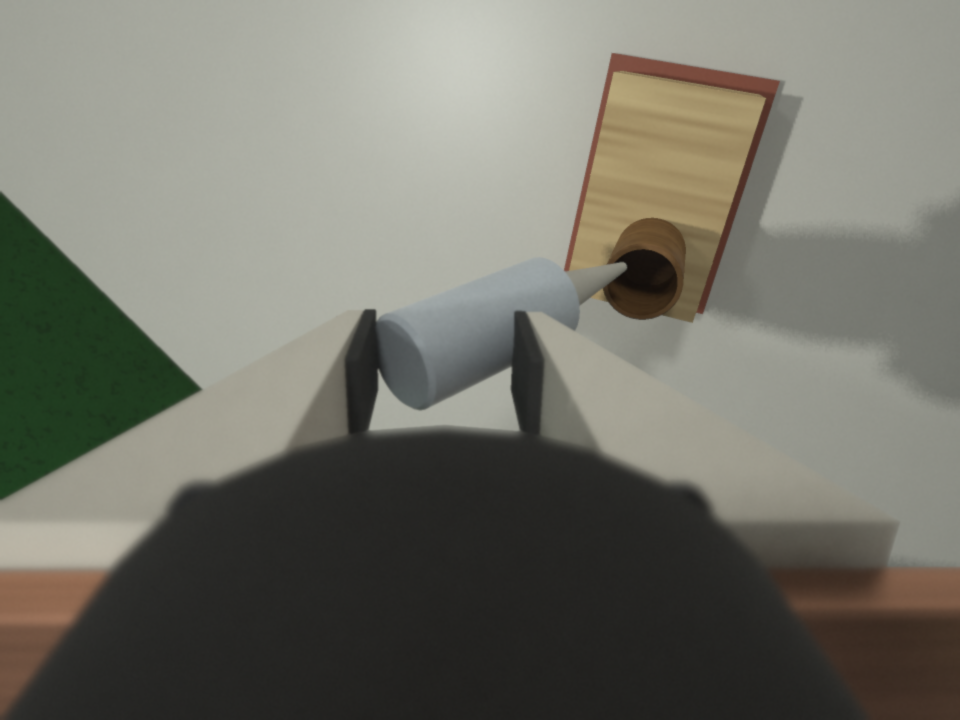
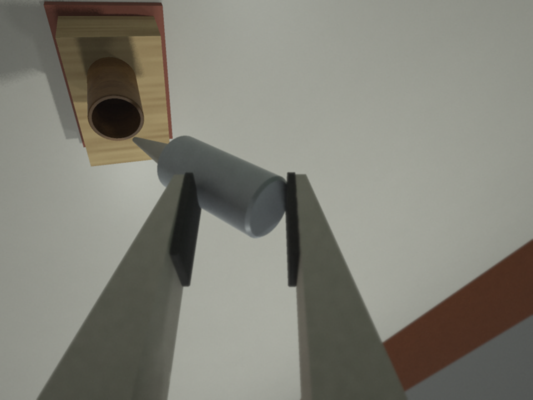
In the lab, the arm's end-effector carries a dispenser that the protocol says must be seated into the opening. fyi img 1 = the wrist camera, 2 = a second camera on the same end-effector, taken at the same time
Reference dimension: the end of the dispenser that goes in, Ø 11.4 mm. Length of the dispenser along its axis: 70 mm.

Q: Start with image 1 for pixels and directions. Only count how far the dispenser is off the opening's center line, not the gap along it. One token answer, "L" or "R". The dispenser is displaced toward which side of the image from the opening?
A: L
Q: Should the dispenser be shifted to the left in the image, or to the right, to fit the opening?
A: It should be shifted to the right.
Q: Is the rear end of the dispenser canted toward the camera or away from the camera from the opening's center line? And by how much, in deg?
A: 13 degrees away
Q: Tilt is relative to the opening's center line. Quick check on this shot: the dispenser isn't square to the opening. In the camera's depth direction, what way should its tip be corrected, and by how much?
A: Away from the camera, 13°
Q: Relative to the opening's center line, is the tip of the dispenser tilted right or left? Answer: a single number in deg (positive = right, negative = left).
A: 29
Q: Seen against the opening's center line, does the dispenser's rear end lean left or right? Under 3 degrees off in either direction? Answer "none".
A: Left
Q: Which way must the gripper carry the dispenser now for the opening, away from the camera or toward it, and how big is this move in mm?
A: Away from the camera, 5 mm.
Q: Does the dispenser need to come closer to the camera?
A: No.
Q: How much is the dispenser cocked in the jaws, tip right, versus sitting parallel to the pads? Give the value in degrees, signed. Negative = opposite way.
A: 50
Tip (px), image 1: (623, 266)
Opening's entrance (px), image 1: (641, 282)
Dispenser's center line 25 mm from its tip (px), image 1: (556, 295)
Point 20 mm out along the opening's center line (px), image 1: (635, 306)
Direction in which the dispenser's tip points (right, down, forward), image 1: [0.75, -0.36, 0.56]
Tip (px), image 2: (134, 139)
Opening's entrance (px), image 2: (116, 119)
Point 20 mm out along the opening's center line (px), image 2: (120, 148)
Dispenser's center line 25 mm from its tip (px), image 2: (174, 160)
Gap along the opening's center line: 7 mm
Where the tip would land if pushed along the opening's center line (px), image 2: (133, 129)
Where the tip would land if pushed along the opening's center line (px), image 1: (625, 259)
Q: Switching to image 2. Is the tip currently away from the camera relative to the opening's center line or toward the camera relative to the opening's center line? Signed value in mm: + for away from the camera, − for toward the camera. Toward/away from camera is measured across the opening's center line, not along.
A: 5
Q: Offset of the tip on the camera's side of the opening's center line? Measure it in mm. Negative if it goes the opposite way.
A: -5
